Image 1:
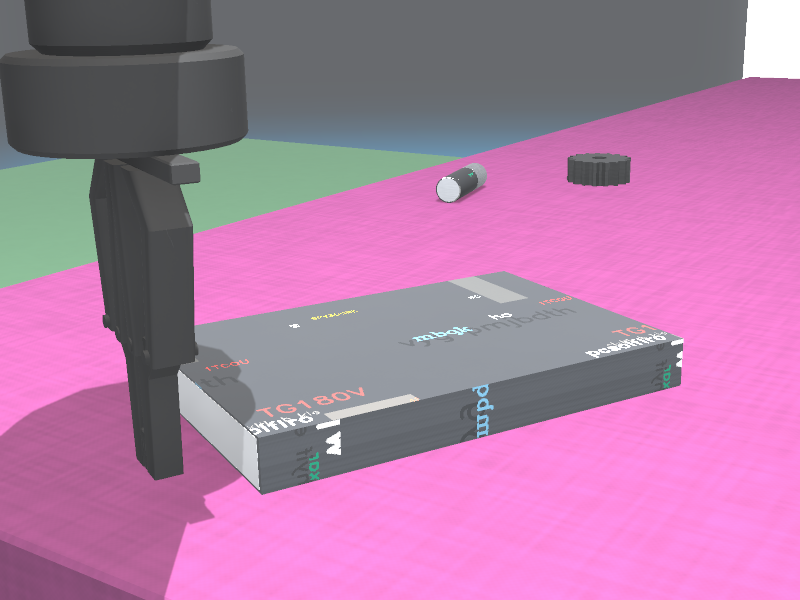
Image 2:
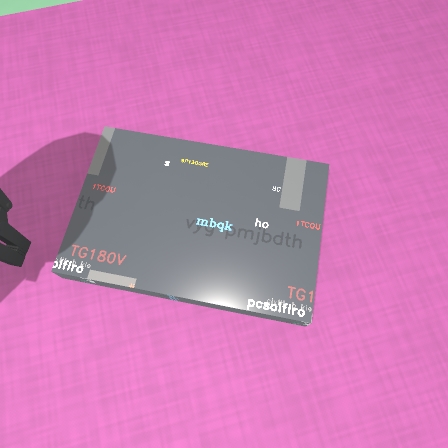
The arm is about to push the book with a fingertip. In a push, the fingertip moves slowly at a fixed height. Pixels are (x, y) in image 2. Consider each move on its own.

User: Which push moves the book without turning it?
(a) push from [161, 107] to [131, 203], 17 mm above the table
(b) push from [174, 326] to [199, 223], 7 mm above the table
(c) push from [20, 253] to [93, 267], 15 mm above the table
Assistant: (b)

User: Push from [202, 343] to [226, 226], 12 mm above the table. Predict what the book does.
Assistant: It slides, and turns counterclockwise by about 20° (seen from above).

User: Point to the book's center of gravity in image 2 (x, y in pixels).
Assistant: [198, 219]

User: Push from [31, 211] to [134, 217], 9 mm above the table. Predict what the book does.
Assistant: It slides along with almost no turn.

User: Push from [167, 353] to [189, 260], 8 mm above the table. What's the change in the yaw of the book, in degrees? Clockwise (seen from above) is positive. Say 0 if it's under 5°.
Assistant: 0

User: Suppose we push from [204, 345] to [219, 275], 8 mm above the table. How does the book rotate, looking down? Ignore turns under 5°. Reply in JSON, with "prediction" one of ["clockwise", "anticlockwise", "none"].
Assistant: {"prediction": "anticlockwise"}

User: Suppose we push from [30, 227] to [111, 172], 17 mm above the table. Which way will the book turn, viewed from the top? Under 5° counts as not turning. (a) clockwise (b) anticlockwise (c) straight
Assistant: a

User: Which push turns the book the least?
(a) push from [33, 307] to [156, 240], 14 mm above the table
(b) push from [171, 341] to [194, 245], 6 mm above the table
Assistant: (b)

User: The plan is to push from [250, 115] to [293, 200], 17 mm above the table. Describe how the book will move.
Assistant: It slides, and turns clockwise by about 25° (seen from above).

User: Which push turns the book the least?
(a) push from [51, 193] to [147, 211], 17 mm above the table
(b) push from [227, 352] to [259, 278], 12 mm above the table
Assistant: (a)
